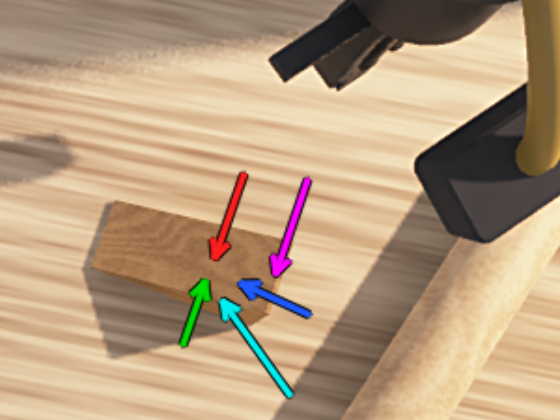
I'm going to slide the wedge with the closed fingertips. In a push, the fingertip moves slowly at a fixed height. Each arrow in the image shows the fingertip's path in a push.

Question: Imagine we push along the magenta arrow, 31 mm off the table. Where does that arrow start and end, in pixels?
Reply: From (307, 180) to (275, 273)

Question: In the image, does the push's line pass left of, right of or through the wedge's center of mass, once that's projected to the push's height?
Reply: Right of it

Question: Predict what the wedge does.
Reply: It slides, and turns clockwise by about 25° (seen from above).
